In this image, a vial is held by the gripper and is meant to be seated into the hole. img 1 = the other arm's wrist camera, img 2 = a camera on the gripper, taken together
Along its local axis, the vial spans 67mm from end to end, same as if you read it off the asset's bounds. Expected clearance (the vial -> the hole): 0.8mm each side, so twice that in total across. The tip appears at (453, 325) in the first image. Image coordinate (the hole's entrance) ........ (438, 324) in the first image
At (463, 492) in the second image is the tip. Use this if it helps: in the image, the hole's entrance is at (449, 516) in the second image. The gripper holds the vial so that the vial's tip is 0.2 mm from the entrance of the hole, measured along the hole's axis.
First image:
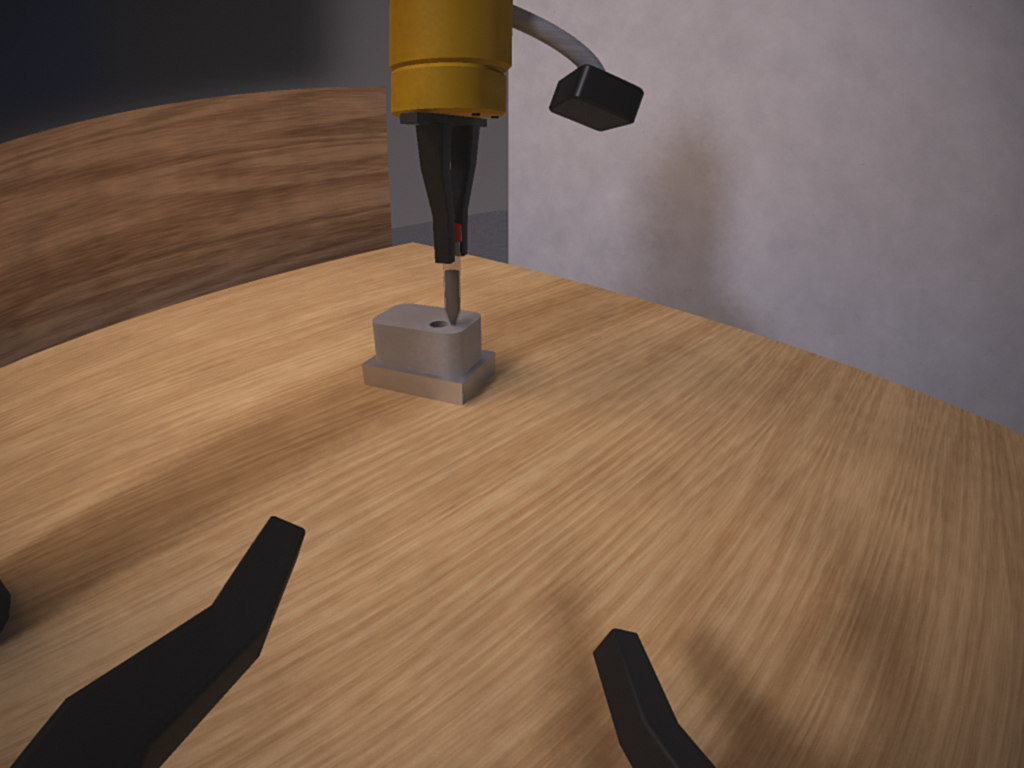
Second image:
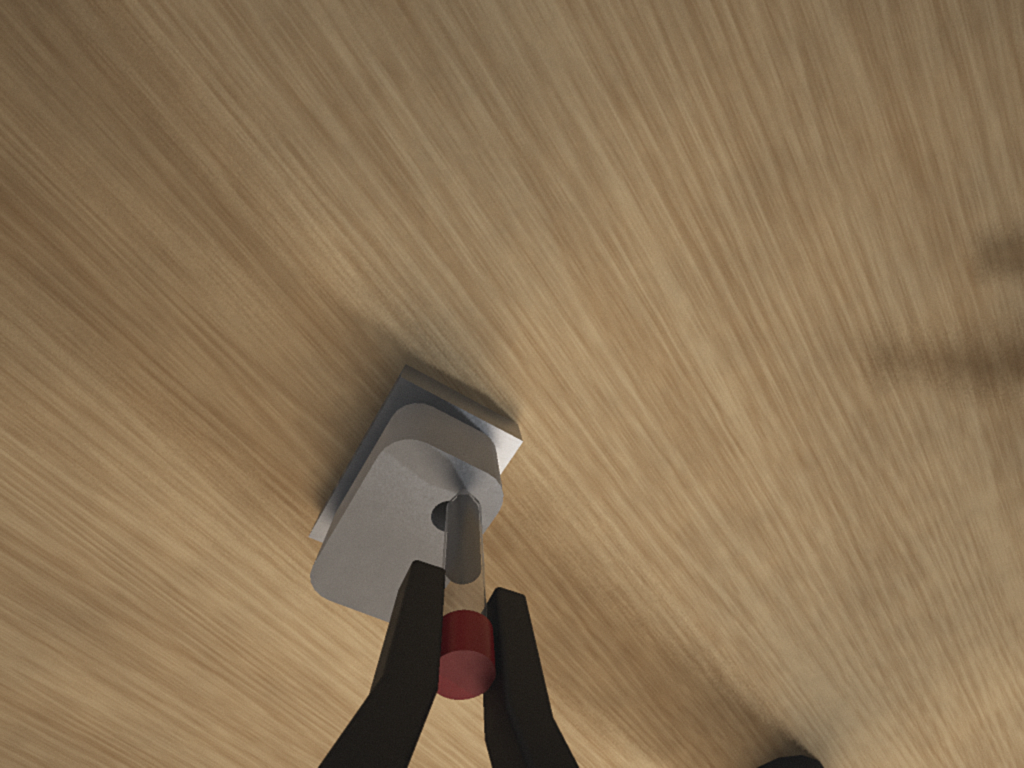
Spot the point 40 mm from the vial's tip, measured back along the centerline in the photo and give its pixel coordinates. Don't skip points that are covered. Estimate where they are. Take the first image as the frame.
(451, 267)

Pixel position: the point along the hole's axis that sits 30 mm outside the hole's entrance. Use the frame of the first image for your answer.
(436, 281)

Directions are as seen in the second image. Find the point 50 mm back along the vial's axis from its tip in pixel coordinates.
(462, 608)

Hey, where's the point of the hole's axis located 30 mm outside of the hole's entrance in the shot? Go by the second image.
(447, 580)

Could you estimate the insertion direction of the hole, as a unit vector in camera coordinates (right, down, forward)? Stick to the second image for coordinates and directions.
[-0.10, -0.34, 0.94]

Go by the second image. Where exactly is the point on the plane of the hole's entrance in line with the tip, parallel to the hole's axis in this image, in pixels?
(463, 492)

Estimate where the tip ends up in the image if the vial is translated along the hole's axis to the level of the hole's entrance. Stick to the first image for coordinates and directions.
(453, 325)

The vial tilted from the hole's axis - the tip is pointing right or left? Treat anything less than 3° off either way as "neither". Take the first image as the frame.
neither

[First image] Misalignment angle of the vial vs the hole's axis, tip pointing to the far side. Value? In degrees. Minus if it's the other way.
-1

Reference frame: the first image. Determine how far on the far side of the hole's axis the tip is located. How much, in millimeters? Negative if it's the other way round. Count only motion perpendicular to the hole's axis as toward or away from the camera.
-4.7

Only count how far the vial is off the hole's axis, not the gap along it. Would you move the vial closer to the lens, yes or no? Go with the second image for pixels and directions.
No

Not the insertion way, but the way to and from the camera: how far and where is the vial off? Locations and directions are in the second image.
9.6 mm too close to the camera
